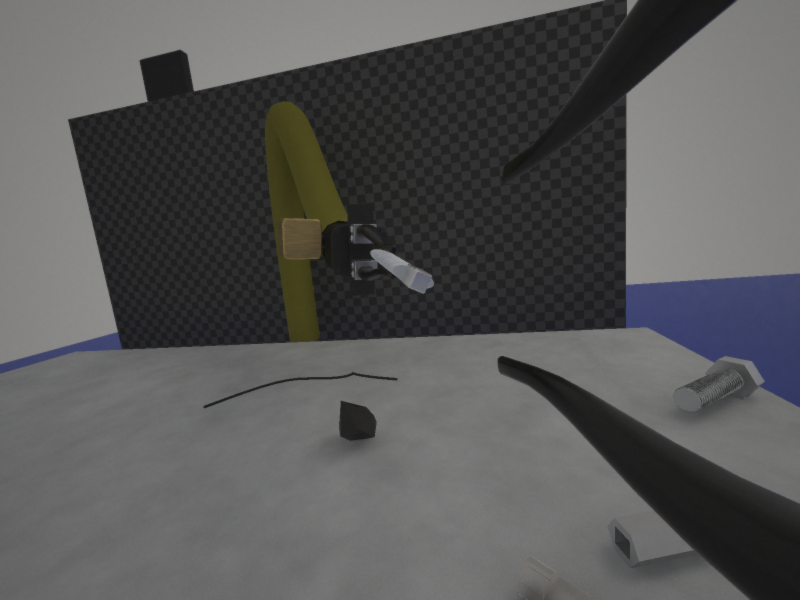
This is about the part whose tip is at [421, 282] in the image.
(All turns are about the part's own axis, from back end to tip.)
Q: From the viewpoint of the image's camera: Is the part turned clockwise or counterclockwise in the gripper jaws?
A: Clockwise
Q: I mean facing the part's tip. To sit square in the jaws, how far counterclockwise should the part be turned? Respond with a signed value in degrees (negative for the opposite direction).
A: 23.9
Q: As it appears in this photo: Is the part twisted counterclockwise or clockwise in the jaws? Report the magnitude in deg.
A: Clockwise, 23.9 deg
